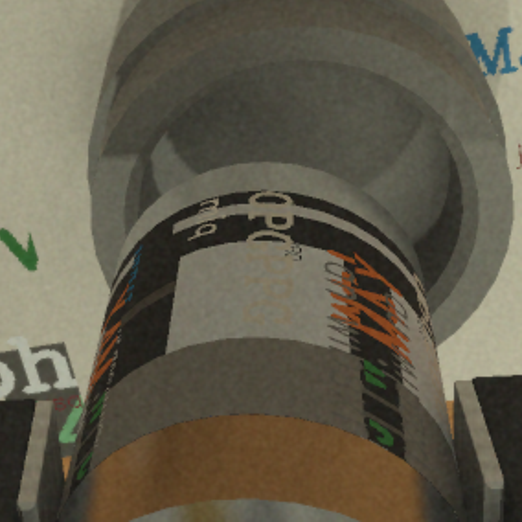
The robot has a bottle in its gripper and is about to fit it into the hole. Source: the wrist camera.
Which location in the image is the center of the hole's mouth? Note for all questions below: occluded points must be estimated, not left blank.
(300, 222)
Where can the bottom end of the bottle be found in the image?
(267, 289)
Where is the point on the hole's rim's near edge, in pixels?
(289, 73)
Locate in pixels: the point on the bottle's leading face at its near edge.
(256, 168)
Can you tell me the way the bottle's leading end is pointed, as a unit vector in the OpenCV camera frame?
[0.09, -0.41, 0.91]
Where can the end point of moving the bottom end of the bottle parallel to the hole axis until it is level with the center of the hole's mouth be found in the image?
(263, 214)
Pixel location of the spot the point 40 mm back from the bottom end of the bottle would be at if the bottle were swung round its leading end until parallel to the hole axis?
(279, 507)
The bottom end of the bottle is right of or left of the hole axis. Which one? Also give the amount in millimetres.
Left, 5.3 mm
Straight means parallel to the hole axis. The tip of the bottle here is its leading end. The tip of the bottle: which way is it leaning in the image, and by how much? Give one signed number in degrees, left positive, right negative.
-3°
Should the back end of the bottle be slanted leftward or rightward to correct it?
It should be slanted rightward.
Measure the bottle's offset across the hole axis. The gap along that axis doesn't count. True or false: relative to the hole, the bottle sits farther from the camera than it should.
False
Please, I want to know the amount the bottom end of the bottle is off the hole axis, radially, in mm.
5.6 mm
